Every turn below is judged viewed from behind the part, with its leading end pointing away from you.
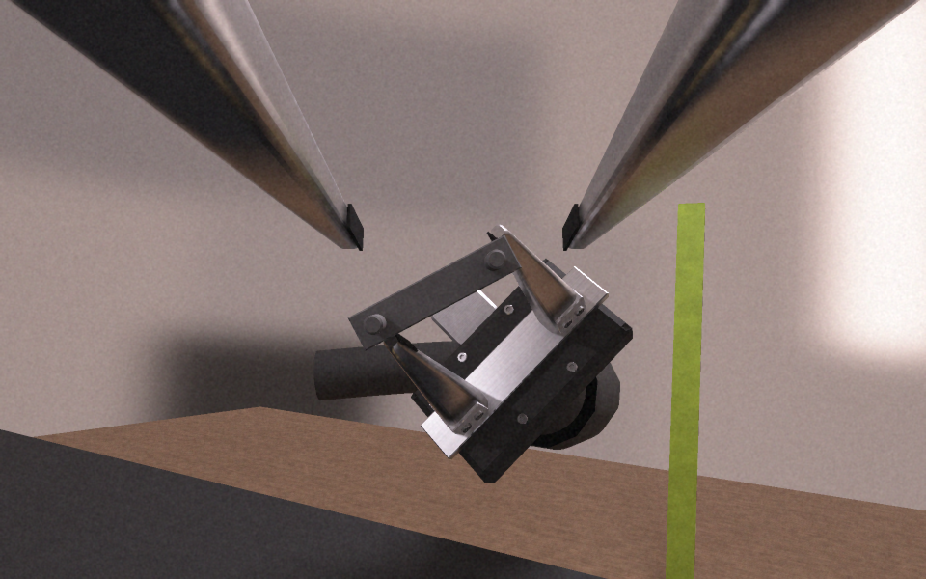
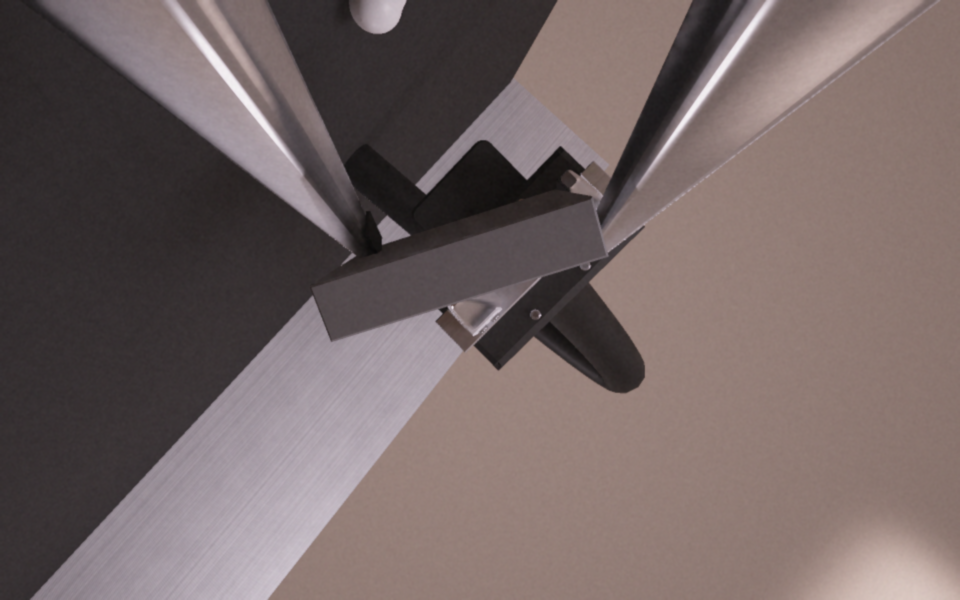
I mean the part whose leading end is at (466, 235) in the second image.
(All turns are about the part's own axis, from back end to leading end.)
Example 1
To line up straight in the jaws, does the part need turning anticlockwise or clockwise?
Clockwise

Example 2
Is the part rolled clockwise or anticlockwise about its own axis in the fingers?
Anticlockwise

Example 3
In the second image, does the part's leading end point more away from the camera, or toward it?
Away
